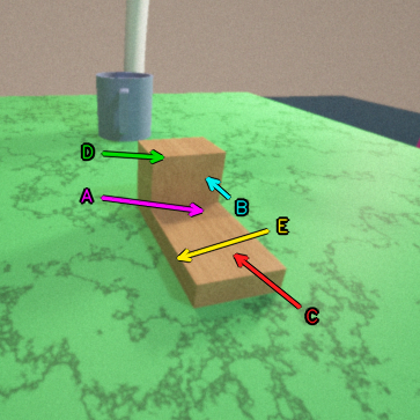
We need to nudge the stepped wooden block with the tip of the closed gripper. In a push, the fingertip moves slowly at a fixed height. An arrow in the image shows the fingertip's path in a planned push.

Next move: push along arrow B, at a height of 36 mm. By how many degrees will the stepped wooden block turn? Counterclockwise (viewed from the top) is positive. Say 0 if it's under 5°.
25
